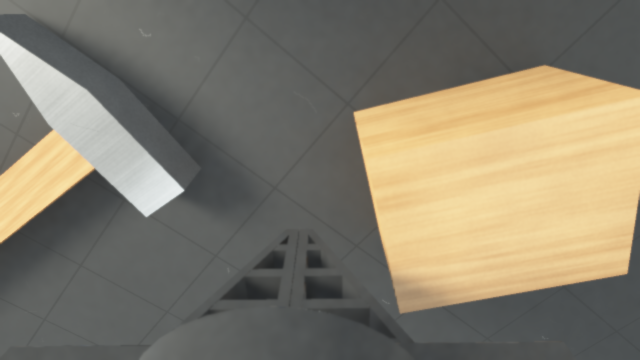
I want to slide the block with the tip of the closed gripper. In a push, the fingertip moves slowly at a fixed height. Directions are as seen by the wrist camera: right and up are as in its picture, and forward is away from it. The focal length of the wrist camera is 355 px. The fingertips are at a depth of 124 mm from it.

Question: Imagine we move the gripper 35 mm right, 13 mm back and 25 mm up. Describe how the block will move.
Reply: It slides, and turns clockwise by about 20° (seen from above).

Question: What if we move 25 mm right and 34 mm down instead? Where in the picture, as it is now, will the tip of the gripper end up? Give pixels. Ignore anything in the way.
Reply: (371, 340)

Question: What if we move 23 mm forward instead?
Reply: (303, 233)

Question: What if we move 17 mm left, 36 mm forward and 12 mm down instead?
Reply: (266, 256)

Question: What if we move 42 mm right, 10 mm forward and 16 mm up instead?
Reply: (413, 195)
